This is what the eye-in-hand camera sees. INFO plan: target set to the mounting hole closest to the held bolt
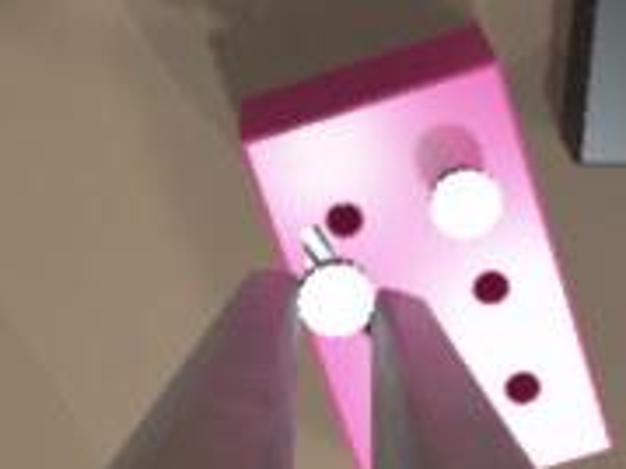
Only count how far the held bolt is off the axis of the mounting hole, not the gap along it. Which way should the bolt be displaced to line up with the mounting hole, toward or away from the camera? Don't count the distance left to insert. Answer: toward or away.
away
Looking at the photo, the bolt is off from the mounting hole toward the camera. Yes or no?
Yes
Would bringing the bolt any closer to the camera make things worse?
Yes
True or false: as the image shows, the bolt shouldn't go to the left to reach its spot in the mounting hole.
True
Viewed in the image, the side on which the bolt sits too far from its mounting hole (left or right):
Left
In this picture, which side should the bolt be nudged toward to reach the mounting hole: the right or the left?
It should be nudged toward the right.
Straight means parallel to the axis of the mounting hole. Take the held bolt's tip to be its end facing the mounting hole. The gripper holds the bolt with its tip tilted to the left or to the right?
The tip is tilted to the left.
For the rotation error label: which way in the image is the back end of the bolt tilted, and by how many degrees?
Right, 5°
